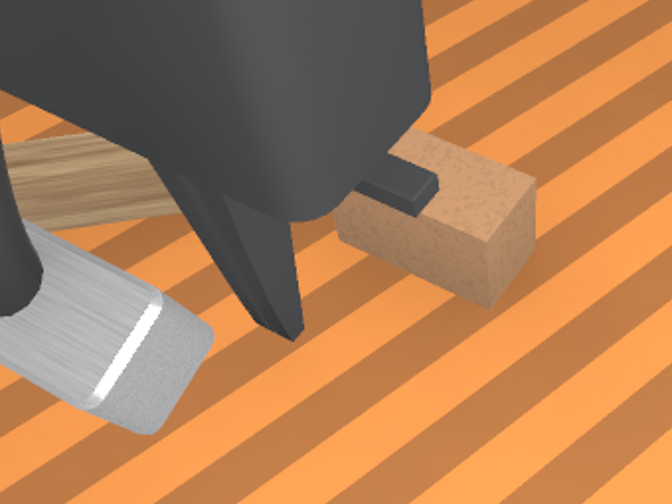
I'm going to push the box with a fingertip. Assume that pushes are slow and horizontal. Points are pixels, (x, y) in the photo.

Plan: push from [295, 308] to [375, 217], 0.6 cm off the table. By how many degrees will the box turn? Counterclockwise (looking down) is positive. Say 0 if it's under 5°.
-23
